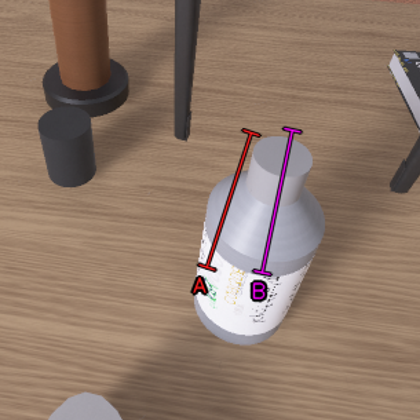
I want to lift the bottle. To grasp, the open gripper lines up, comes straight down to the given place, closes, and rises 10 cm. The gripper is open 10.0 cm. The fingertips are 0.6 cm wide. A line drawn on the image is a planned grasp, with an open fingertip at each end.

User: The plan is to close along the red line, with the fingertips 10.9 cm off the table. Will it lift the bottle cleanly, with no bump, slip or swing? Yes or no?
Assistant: No
